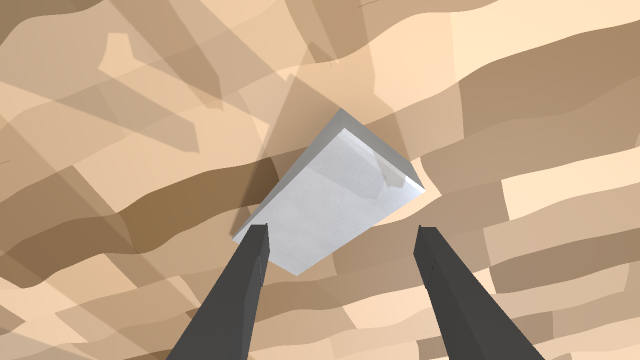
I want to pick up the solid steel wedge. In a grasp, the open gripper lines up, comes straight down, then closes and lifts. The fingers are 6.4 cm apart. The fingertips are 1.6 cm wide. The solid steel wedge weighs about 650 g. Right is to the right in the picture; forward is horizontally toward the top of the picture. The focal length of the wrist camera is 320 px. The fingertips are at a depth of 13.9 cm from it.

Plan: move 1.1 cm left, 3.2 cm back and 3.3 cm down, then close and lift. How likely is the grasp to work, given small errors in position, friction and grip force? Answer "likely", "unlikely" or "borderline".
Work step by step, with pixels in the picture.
Open fingertips: (261, 243) and (373, 245)
Their height above the table: 1.5 cm
Way in: clear.
The fingers overlap it by 0.2 cm from their tips.
They meet a corner or a slope.
That's too steep for friction to hold.
Answer: unlikely

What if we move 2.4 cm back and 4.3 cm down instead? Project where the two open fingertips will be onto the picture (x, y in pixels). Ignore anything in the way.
(282, 221) and (391, 222)

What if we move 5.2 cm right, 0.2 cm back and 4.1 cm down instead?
(373, 191) and (490, 192)

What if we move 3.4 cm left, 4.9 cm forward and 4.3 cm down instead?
(201, 97) and (335, 99)

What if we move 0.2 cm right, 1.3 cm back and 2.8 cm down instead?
(281, 221) and (401, 223)
